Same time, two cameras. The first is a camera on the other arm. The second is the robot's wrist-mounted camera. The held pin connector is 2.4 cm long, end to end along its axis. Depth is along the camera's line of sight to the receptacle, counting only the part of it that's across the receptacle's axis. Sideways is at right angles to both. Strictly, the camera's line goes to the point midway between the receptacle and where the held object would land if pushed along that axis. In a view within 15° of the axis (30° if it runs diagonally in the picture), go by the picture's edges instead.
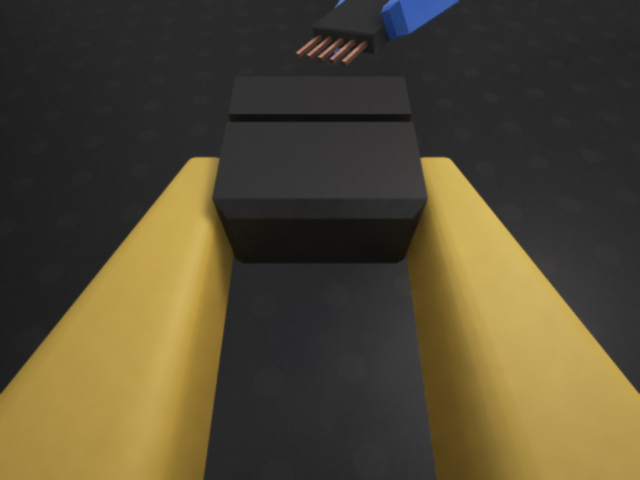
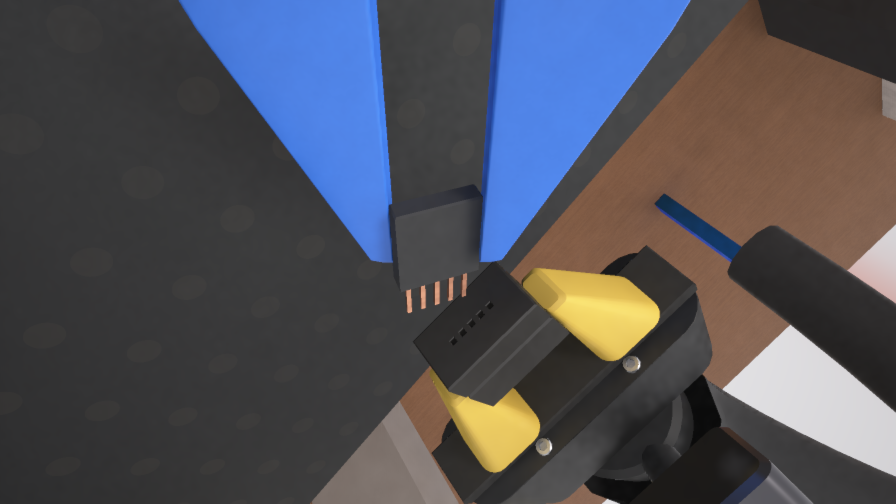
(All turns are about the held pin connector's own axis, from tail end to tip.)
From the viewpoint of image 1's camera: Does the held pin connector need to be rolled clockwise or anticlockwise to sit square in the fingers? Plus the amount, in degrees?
Anticlockwise, 21°

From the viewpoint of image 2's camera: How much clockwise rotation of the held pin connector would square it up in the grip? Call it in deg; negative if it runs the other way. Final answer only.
+21

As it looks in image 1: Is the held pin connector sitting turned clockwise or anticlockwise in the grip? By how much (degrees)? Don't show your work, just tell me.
Clockwise, 21°

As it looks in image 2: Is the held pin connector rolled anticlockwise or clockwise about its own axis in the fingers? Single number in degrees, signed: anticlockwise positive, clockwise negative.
+21
